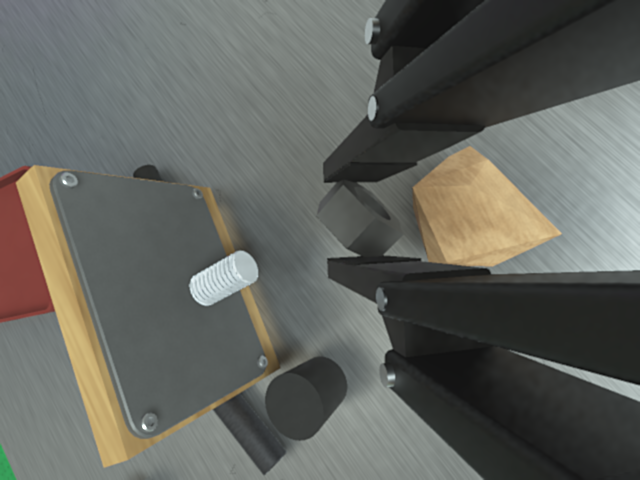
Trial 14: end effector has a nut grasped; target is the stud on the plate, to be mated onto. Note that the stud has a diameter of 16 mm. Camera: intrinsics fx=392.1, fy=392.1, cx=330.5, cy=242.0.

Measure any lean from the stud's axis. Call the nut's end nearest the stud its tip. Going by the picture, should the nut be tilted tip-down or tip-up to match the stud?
tip-up
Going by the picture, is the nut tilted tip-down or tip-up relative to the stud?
tip-down
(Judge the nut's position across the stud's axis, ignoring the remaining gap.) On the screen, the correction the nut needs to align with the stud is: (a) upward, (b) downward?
(a) upward
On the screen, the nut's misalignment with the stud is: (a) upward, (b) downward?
(b) downward
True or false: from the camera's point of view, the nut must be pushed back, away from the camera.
True
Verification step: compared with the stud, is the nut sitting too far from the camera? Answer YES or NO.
NO
